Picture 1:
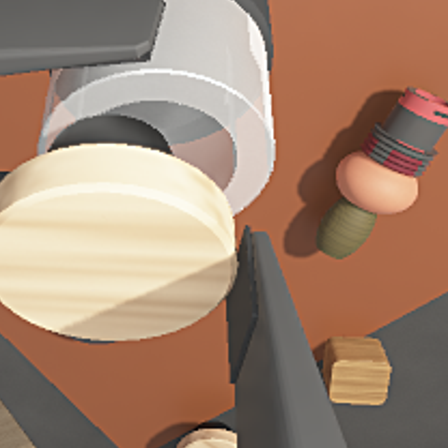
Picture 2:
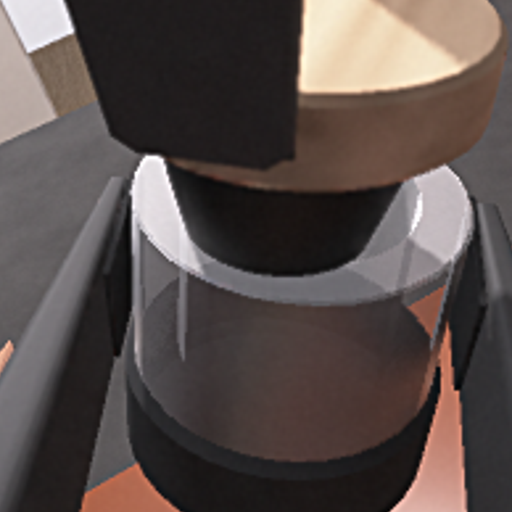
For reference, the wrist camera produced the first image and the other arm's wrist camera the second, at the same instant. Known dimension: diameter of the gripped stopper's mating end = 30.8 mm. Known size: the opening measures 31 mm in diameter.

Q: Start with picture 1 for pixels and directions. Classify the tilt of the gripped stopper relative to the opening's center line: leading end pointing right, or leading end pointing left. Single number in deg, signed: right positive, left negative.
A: -2.0
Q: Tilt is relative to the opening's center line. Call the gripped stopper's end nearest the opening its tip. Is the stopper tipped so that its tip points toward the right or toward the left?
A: Its tip points toward the left.
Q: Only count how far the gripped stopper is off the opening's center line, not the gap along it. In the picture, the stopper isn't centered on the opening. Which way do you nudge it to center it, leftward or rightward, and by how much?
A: Rightward, 8 mm
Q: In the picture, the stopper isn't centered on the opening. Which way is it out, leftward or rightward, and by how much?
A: Leftward, 8 mm
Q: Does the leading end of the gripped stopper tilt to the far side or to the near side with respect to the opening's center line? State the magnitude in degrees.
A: Far side, 0.3°
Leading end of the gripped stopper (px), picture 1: (109, 160)
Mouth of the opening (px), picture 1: (151, 163)
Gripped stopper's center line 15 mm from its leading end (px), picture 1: (106, 219)
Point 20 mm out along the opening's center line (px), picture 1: (147, 244)
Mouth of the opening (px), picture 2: (300, 190)
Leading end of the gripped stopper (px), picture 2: (276, 219)
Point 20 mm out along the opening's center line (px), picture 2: (316, 49)
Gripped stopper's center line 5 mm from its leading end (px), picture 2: (280, 185)
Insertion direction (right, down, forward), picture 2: [0.00, 0.78, 0.63]
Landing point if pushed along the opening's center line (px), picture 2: (276, 223)
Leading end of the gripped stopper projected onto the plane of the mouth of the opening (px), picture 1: (109, 158)
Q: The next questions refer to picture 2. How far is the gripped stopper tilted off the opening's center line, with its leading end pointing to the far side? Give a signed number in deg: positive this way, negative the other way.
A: -2.0
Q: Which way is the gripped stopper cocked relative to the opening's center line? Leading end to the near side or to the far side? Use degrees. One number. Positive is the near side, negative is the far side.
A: +2.0
